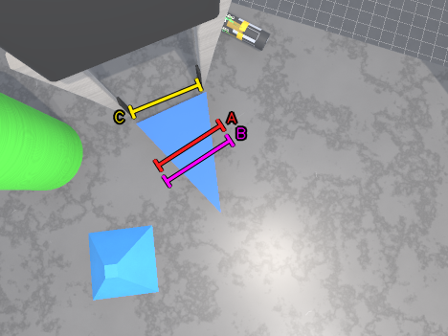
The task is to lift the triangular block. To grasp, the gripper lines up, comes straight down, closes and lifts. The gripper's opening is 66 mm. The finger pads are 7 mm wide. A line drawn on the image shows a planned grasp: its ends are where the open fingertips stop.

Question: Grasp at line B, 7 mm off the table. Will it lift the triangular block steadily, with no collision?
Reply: Yes.
